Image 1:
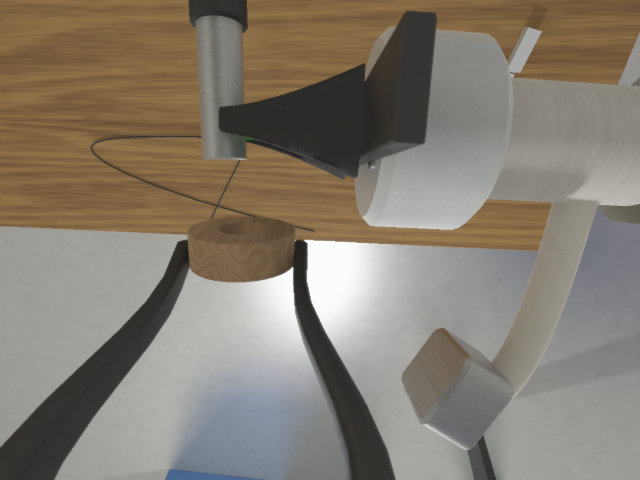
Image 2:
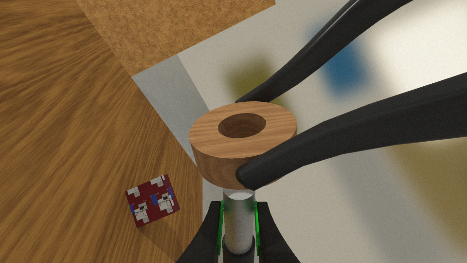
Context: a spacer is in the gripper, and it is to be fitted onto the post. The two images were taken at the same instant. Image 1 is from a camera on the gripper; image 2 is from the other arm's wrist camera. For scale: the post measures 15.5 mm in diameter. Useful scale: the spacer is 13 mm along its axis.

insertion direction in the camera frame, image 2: [0.00, 0.83, 0.55]
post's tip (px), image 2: [239, 186]
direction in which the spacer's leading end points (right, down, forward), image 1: [0.03, -0.96, -0.29]
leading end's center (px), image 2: [245, 153]
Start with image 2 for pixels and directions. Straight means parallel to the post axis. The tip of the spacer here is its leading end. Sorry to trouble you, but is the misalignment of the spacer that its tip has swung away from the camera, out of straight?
No
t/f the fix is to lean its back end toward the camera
true
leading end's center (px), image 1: [243, 228]
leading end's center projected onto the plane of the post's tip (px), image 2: [244, 197]
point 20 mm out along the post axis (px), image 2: [239, 153]
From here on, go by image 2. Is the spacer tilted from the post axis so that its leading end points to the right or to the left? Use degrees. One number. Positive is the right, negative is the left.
+8
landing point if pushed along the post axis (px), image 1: [240, 158]
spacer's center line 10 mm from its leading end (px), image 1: [243, 254]
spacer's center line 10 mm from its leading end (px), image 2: [242, 131]
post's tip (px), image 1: [224, 158]
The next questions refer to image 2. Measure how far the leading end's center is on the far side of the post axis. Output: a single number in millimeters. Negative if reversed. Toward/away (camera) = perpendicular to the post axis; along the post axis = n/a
-6.0
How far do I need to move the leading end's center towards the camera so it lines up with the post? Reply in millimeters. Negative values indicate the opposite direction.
-6.0
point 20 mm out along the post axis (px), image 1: [227, 214]
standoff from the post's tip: 25.0 mm
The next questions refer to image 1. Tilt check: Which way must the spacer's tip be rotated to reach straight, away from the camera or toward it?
The tip must be rotated 8° away from the camera.
